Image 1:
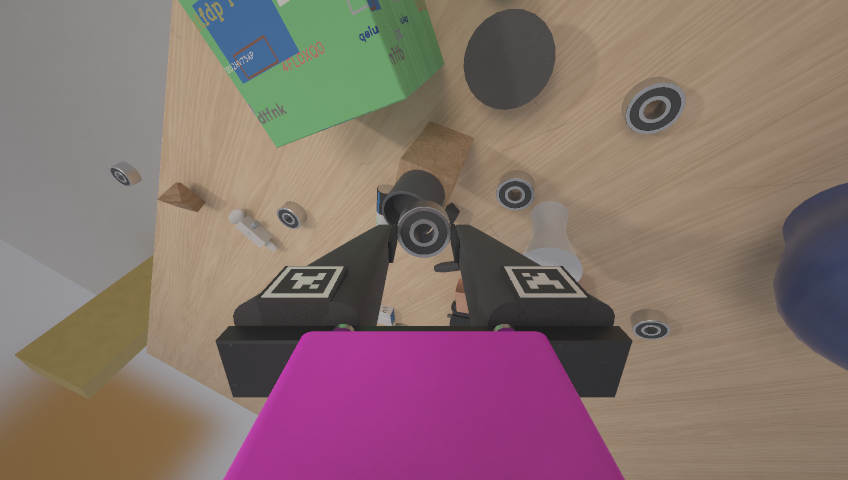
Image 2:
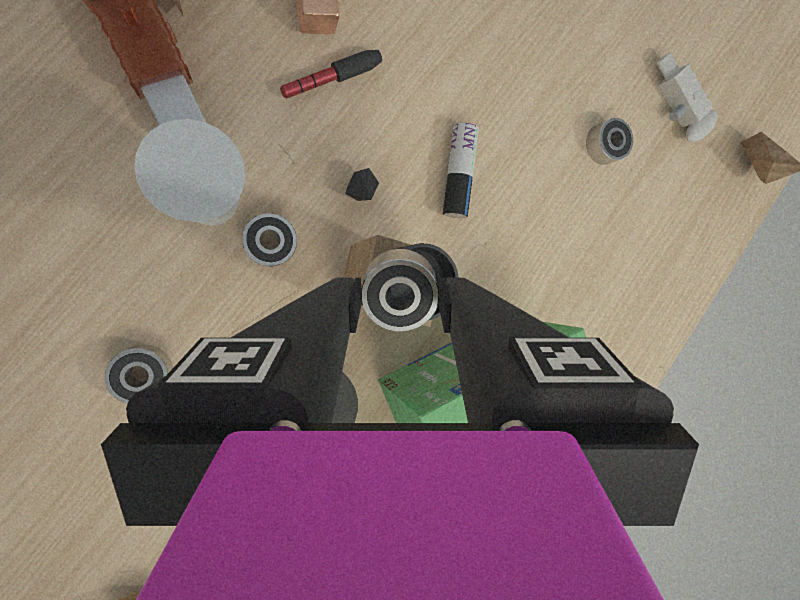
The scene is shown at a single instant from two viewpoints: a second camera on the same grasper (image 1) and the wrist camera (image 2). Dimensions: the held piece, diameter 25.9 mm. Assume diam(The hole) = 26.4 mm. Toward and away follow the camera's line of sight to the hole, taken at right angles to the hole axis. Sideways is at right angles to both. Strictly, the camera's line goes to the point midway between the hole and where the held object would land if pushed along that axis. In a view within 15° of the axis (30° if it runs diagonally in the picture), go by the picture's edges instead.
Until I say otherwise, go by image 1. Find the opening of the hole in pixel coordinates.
(407, 215)
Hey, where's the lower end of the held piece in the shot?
(424, 224)
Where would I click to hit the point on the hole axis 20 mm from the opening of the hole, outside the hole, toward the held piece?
(393, 239)
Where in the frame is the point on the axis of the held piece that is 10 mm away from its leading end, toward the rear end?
(424, 231)
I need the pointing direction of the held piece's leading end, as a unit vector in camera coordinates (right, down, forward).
[0.00, -0.37, 0.93]
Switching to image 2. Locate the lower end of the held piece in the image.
(399, 284)
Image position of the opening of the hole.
(423, 282)
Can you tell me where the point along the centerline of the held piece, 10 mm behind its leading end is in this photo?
(399, 294)
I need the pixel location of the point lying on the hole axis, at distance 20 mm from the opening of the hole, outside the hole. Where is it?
(444, 282)
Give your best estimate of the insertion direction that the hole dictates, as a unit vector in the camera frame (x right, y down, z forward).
[-0.29, -0.05, 0.95]
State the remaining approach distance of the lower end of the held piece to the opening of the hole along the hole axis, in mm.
6 mm
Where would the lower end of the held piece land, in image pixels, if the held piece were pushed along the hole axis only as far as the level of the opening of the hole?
(395, 283)
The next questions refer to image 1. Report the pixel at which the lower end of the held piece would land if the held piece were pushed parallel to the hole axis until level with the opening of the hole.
(427, 218)
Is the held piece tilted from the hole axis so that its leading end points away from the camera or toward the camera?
away
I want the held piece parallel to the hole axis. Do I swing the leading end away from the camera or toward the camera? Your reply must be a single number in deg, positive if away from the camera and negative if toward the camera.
-25
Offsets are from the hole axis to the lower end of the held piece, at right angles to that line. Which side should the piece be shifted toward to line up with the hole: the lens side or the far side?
the far side
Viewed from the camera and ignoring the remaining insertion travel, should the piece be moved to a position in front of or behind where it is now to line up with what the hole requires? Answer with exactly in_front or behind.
behind
